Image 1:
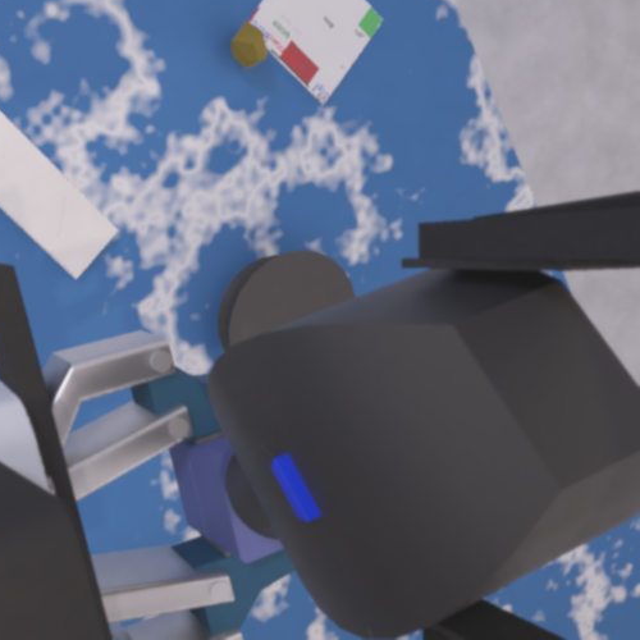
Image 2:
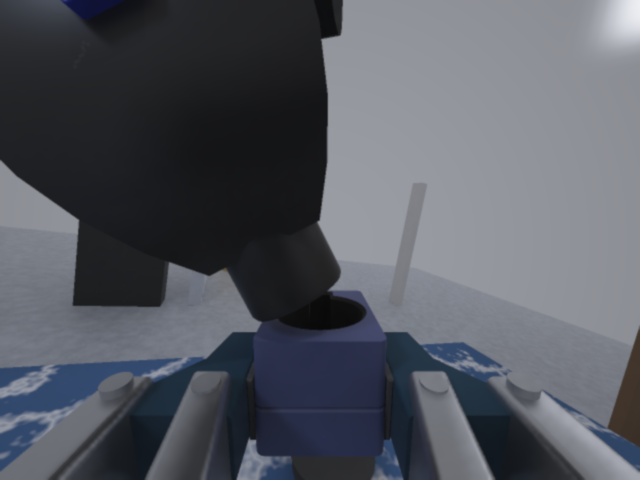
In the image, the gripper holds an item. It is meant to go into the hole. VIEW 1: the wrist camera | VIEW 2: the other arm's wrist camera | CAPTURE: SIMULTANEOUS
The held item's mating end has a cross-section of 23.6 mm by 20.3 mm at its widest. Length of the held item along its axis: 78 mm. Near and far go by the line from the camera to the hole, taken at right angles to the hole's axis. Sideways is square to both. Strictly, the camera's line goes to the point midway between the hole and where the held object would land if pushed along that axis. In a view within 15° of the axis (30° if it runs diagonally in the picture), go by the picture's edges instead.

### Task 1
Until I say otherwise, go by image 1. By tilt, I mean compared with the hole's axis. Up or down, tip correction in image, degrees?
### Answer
Up 20°

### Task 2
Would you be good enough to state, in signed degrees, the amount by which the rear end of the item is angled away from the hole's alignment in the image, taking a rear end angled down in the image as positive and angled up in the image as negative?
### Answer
-20°

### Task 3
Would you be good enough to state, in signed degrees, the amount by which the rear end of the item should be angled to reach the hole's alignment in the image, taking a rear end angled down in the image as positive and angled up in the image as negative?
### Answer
+20°

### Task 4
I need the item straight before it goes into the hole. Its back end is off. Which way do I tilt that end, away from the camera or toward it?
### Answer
Away from the camera.

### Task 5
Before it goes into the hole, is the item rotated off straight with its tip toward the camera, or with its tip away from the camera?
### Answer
It's rotated with its tip away from the camera.

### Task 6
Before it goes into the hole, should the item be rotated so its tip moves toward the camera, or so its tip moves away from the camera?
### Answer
It should be rotated so its tip moves toward the camera.

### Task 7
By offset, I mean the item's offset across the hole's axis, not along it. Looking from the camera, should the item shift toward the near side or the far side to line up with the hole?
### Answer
Far side

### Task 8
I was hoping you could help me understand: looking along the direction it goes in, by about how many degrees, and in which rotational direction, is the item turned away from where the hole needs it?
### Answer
2° counterclockwise

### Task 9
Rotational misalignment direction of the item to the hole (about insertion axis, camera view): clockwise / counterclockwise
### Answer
counterclockwise
